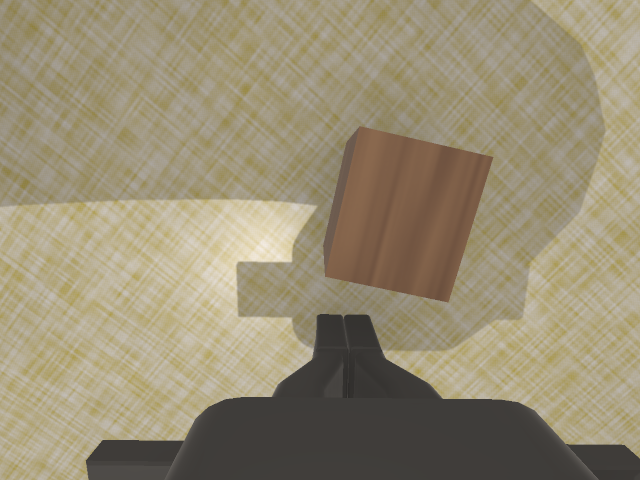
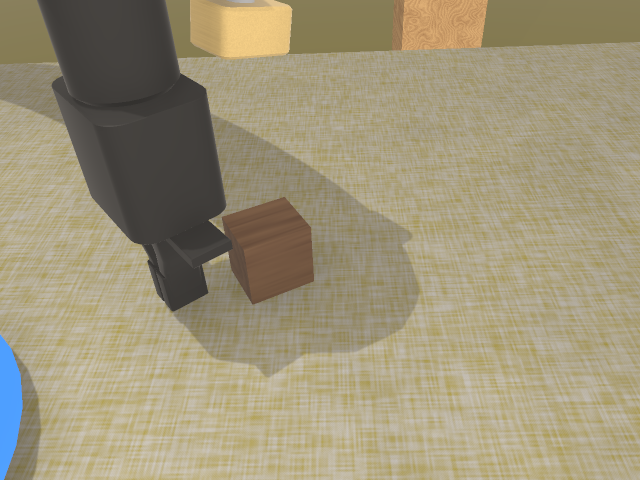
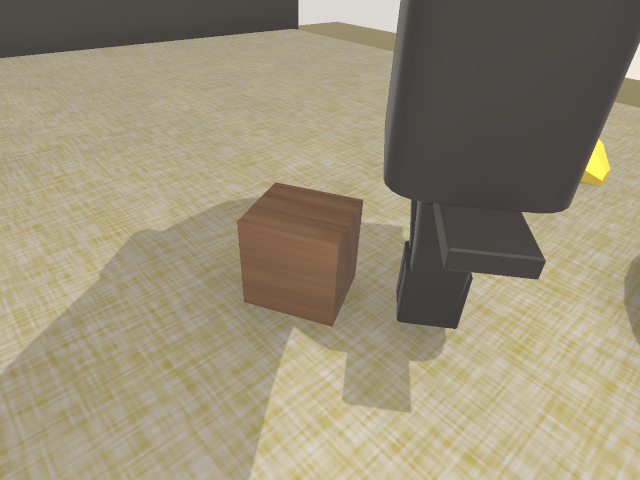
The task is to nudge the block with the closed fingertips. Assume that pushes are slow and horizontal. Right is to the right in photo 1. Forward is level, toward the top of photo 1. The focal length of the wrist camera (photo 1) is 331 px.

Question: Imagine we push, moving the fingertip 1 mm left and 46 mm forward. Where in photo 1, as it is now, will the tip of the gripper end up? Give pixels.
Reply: [341, 224]

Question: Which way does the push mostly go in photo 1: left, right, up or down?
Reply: up

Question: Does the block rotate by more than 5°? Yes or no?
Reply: Yes
